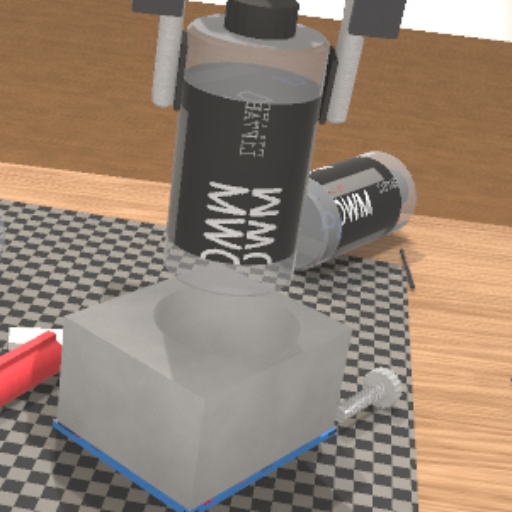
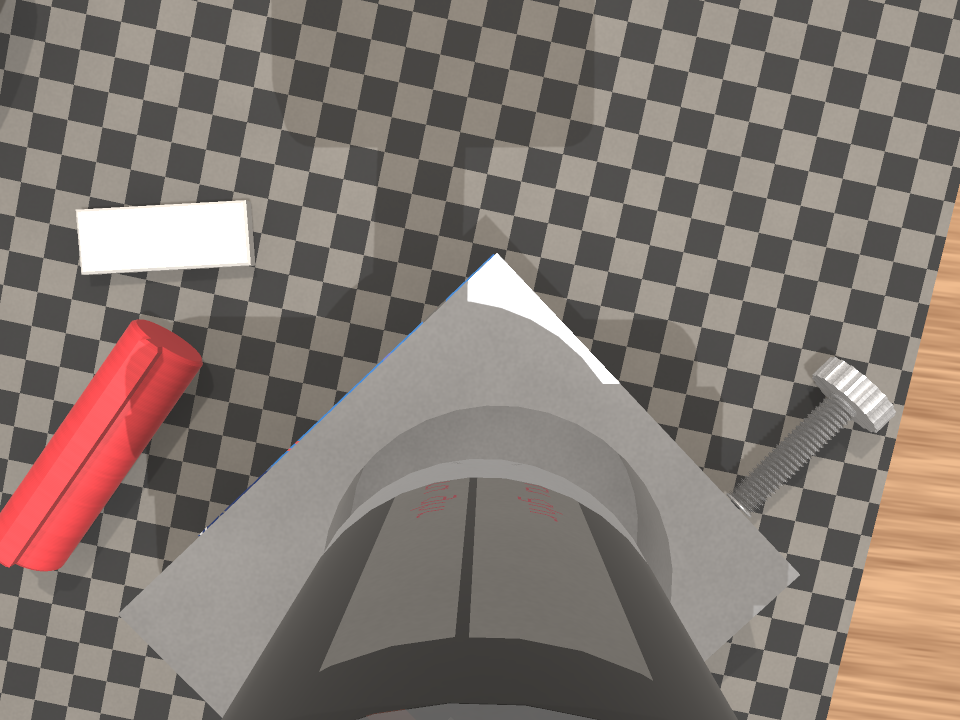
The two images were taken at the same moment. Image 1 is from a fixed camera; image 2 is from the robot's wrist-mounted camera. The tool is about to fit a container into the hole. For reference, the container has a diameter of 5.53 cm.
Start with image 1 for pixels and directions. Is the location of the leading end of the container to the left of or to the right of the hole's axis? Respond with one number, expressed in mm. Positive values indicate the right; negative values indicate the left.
-3
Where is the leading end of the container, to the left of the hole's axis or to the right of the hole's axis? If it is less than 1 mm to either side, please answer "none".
left
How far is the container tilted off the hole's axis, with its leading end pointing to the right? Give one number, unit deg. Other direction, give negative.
0
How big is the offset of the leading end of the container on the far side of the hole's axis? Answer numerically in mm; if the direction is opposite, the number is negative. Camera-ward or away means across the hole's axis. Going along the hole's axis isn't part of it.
0
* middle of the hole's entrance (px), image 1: [227, 320]
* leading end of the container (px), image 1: [228, 269]
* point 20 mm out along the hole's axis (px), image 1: [233, 279]
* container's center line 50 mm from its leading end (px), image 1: [242, 158]
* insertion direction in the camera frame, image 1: [-0.12, 0.90, 0.43]
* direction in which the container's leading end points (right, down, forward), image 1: [-0.11, 0.90, 0.43]
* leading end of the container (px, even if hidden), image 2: [482, 630]
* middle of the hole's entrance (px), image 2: [497, 579]
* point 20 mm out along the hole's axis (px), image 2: [499, 619]
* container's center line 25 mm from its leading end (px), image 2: [481, 705]
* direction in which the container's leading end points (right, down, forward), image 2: [0.00, -0.08, 1.00]
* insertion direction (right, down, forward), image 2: [0.00, -0.07, 1.00]
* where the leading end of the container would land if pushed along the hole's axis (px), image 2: [482, 579]
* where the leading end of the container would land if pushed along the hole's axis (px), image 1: [221, 319]
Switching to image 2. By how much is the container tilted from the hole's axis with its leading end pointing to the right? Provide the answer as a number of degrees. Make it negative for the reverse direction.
0
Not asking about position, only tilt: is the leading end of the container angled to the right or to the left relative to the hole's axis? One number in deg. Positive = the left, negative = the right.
0
